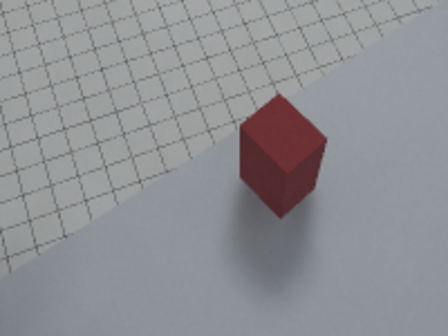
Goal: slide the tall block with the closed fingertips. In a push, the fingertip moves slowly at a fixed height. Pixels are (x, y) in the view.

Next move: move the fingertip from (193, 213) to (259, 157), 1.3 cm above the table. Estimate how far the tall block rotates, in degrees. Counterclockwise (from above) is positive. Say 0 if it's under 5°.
-42
